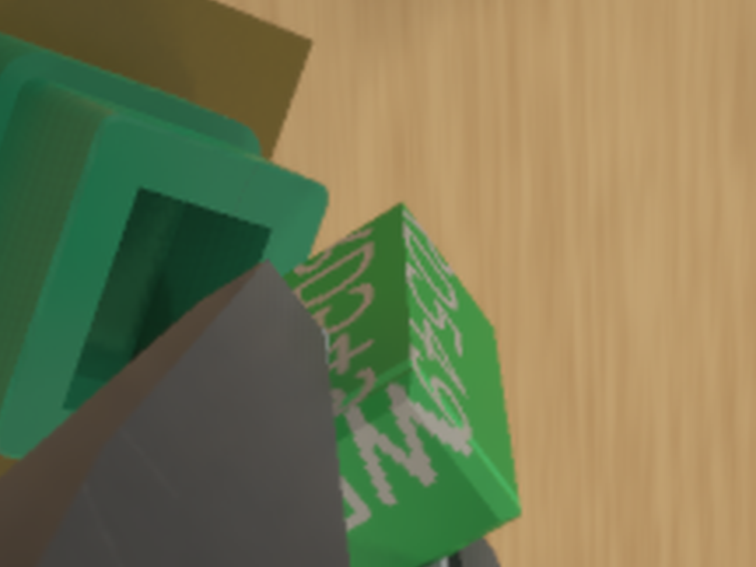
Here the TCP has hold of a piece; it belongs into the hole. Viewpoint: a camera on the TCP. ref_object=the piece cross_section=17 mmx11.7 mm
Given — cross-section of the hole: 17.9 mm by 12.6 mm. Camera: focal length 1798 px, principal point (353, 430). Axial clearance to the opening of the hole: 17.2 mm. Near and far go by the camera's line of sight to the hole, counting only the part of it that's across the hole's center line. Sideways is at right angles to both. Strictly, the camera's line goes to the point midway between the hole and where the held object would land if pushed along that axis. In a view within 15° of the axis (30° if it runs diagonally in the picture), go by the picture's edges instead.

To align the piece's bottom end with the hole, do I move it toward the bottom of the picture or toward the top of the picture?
Down

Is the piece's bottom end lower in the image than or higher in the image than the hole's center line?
Higher

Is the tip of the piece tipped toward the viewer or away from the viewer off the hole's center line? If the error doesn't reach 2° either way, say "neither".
Away

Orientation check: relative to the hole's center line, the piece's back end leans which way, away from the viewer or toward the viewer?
Toward

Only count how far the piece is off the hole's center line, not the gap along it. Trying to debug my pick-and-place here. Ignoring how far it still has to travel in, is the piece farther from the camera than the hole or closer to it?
Farther

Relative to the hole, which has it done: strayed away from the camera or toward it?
away

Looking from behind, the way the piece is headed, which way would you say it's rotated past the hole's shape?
Clockwise.

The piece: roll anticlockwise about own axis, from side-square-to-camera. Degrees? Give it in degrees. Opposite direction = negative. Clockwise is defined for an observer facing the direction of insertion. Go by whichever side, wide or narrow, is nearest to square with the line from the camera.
35
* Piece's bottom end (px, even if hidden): (347, 321)
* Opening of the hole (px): (168, 317)
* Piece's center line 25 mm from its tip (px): (346, 515)
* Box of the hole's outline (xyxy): [61, 186, 272, 438]
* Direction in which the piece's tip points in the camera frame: [0.00, -0.51, 0.86]
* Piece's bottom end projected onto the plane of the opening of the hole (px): (227, 257)
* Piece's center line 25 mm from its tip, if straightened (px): (574, 441)
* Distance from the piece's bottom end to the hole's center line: 6.6 mm
